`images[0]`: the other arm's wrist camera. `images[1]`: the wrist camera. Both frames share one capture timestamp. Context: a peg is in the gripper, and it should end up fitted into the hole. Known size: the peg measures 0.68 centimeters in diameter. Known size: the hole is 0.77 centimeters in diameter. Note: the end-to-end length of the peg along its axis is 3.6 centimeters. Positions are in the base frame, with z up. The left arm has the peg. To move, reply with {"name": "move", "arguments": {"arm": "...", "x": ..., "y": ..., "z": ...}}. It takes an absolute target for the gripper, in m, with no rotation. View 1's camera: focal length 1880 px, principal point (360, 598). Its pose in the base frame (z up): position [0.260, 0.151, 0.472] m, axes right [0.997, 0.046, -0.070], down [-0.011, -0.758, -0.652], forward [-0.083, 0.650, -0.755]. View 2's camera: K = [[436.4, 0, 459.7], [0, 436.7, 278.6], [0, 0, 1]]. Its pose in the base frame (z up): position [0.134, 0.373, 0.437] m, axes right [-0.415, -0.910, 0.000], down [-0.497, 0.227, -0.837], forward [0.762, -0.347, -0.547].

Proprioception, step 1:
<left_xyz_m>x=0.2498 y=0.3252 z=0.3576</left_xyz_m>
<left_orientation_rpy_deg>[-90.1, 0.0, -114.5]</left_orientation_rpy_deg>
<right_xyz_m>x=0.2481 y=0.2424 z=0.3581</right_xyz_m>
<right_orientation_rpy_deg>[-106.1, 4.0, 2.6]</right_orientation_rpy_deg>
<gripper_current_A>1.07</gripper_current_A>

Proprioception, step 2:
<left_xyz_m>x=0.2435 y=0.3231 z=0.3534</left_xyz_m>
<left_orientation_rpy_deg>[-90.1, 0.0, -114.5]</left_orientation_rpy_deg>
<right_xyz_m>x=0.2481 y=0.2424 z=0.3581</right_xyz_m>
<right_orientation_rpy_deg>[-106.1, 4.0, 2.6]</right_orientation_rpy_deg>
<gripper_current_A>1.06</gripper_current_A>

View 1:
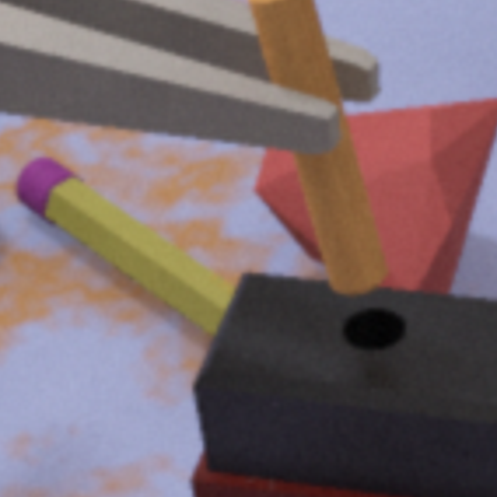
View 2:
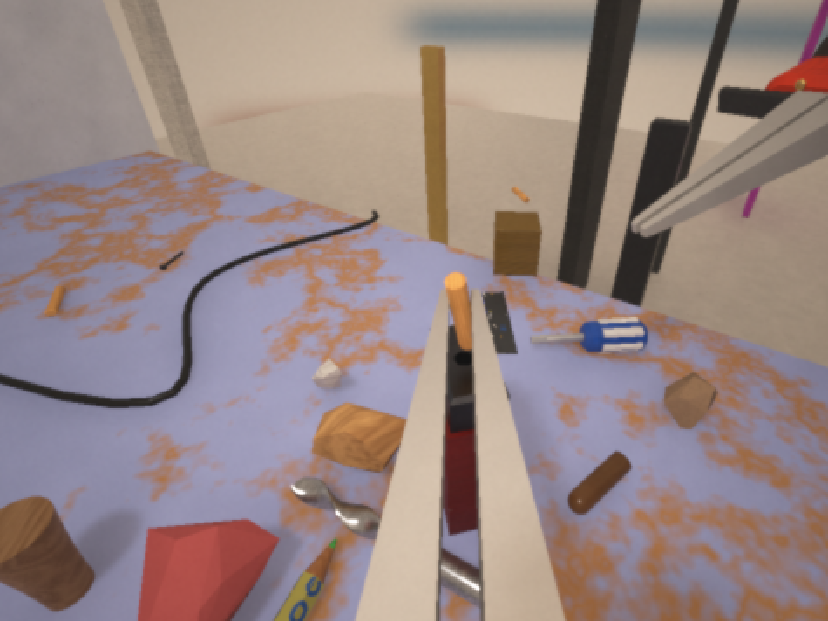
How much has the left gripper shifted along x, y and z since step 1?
x=-0.0063 y=-0.0021 z=-0.0042
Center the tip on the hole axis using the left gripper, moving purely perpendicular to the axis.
{"name": "move", "arguments": {"arm": "left", "x": 0.2444, "y": 0.3243, "z": 0.3534}}
